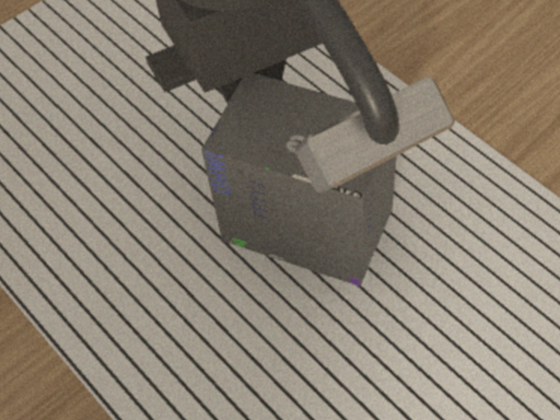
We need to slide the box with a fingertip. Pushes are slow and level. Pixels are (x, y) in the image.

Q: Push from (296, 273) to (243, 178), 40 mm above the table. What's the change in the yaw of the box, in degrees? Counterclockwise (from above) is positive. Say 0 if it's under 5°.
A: -30
